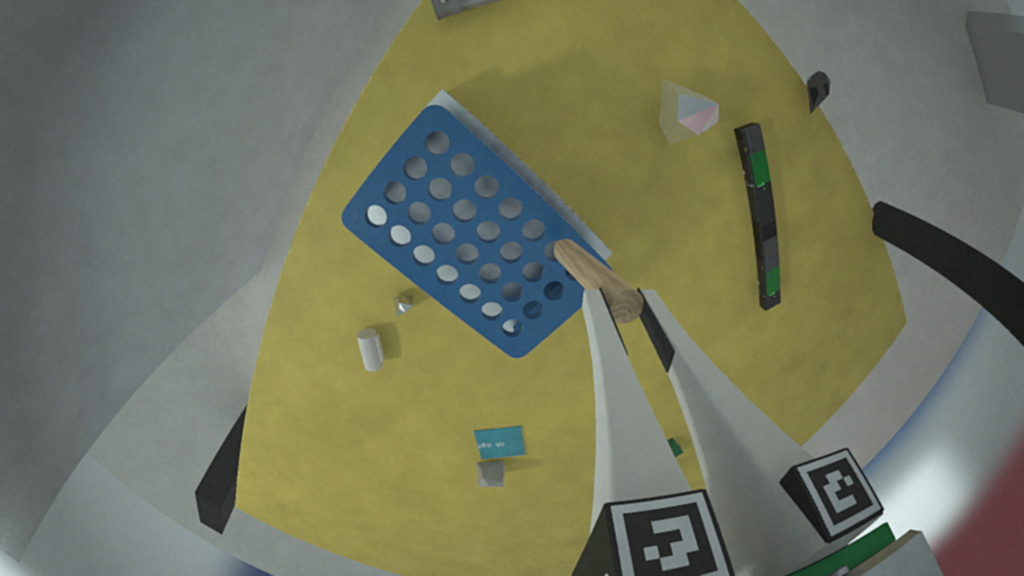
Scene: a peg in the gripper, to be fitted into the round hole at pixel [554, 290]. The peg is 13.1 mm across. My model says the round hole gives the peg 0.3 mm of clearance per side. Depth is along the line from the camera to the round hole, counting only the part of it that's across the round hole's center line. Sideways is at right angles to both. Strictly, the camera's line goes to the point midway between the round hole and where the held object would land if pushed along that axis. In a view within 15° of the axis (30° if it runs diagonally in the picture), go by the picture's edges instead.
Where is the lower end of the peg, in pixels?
[561, 247]
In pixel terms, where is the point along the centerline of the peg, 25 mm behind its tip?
[575, 259]
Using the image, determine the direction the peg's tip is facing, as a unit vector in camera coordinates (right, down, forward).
[-0.15, -0.34, 0.93]
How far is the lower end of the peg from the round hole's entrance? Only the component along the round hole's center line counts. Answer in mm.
13.2 mm
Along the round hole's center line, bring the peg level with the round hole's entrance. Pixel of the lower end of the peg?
[557, 239]
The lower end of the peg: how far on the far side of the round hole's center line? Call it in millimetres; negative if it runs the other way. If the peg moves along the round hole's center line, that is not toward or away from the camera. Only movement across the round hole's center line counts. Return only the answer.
-30.9
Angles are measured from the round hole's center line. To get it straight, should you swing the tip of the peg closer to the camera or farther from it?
closer
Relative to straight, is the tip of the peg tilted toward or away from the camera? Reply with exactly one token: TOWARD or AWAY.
AWAY
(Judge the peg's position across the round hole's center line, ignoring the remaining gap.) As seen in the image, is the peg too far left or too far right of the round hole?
Too far right
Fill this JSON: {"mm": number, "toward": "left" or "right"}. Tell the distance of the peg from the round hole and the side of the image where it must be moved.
{"mm": 14.0, "toward": "left"}
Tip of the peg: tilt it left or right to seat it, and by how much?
Right by 7.4°
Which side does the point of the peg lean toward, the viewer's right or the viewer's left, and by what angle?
The viewer's left, 7.4°
